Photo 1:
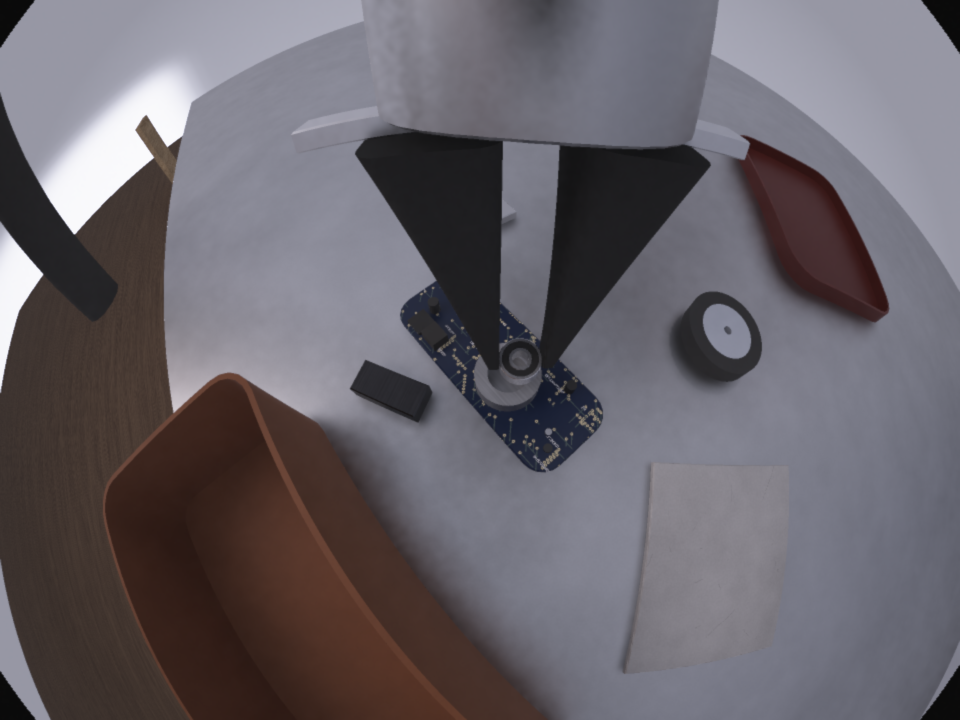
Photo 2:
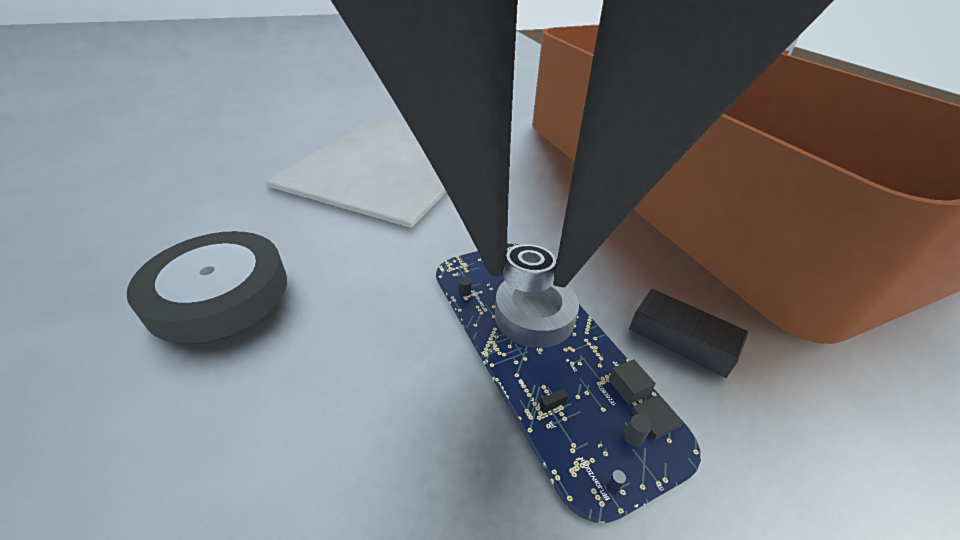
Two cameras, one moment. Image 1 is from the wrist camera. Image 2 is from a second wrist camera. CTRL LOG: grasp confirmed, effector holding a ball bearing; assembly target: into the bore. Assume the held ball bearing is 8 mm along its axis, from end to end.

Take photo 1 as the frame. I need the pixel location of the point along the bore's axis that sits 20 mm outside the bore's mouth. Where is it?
(509, 354)

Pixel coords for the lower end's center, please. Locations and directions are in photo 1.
(519, 364)

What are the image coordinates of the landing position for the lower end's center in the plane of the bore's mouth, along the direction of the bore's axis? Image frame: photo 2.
(525, 296)

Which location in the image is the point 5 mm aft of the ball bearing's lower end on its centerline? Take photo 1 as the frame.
(520, 361)

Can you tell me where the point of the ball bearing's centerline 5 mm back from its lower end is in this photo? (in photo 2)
(529, 265)

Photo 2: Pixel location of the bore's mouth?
(537, 299)

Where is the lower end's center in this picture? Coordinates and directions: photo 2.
(528, 276)

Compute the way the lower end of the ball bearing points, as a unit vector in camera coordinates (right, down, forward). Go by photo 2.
[-0.07, 0.81, 0.58]

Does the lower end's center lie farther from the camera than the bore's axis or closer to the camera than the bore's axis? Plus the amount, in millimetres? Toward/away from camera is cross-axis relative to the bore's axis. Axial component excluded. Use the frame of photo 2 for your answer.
0 mm

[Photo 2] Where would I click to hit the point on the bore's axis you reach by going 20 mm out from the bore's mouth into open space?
(544, 256)

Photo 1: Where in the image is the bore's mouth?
(507, 373)

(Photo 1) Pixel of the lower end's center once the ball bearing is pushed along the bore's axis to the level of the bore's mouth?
(518, 373)

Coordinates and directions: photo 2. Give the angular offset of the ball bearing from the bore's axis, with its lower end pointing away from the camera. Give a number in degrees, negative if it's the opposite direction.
-6

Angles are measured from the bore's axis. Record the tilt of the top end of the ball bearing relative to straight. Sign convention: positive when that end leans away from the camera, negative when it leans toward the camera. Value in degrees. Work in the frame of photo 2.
6°

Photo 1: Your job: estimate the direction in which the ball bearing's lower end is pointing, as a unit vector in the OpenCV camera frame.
[0.06, 0.31, 0.95]

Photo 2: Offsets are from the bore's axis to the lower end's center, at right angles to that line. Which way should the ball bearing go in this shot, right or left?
It should go right.

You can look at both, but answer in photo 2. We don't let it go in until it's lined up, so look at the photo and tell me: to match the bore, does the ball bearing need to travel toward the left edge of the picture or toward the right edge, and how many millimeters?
Toward the right edge, 4 mm

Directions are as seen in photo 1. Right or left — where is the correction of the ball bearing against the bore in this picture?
Left

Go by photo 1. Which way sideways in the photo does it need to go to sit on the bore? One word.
left
